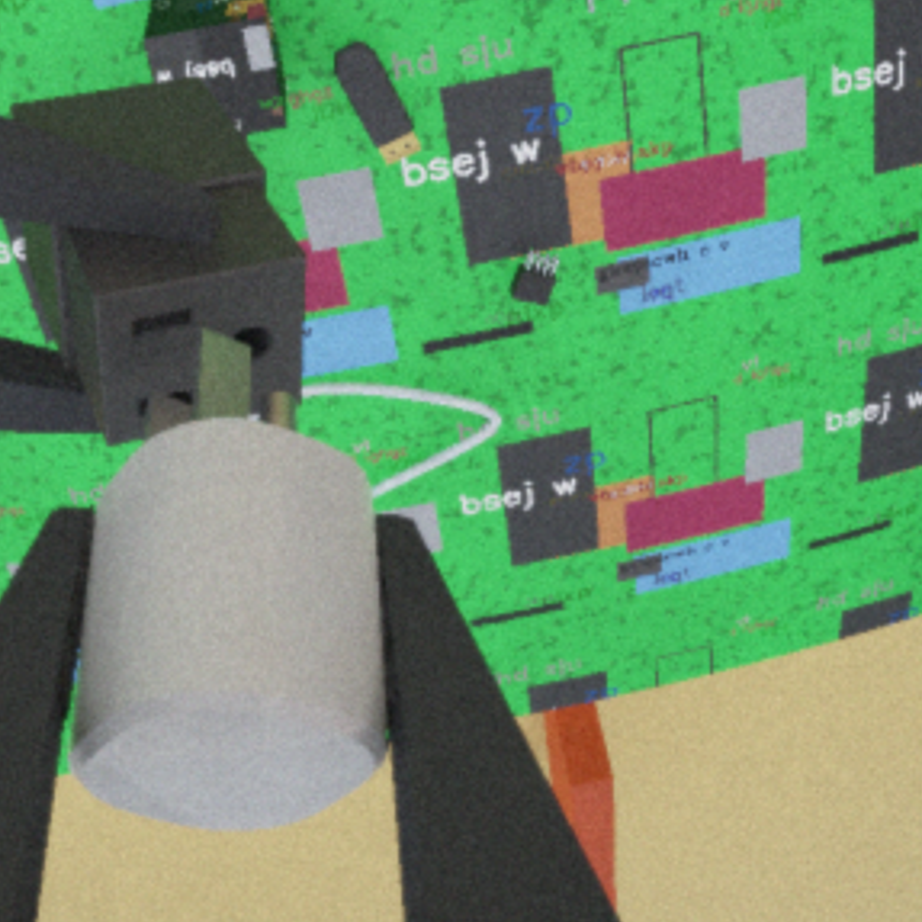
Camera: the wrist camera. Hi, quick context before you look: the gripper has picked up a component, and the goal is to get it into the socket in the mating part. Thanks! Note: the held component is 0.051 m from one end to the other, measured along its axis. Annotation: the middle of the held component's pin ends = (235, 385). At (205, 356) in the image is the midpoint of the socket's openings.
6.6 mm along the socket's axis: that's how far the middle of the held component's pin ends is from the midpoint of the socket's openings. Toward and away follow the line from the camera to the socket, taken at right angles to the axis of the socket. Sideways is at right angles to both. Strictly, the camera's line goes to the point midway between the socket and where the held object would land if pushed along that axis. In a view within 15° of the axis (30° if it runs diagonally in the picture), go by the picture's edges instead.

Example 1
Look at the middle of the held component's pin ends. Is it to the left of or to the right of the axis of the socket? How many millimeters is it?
right, 1.6 mm
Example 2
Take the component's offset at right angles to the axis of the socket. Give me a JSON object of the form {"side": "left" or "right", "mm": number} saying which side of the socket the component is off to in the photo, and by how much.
{"side": "right", "mm": 1.6}
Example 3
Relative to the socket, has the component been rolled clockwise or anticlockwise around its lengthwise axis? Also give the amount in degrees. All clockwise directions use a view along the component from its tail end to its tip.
clockwise, 28 degrees
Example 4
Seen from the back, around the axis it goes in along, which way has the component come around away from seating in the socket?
Clockwise
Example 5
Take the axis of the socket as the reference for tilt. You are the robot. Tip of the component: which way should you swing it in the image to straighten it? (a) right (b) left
b
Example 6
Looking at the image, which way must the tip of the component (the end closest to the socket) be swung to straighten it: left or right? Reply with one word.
left
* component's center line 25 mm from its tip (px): (231, 556)
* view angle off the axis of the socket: 42 degrees
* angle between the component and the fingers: 13 degrees
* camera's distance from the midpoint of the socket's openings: 15.7 cm
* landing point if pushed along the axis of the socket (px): (218, 353)
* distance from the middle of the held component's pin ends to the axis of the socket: 1.8 mm
